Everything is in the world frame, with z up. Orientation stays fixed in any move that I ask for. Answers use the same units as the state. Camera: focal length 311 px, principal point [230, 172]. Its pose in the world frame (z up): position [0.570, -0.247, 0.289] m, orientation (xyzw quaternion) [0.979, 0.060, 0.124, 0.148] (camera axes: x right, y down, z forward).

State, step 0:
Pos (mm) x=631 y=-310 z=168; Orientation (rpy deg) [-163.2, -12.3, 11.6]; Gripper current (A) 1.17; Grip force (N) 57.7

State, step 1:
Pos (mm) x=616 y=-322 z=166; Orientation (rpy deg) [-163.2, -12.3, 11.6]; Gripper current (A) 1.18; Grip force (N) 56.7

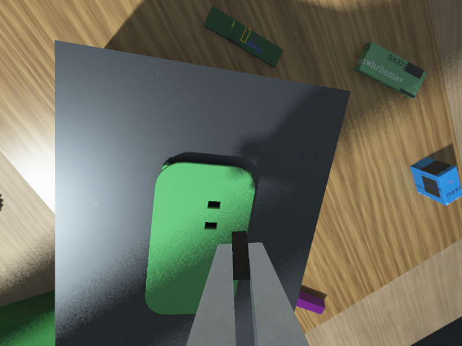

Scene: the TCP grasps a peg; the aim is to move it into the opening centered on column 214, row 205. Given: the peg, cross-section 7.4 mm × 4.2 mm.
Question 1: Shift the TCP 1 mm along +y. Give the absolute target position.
x=616 y=-321 z=166
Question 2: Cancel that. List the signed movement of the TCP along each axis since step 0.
x=-15 y=-12 z=-2
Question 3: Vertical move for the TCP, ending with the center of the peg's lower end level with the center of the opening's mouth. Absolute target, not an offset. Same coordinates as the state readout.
x=616 y=-322 z=130
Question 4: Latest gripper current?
1.18 A
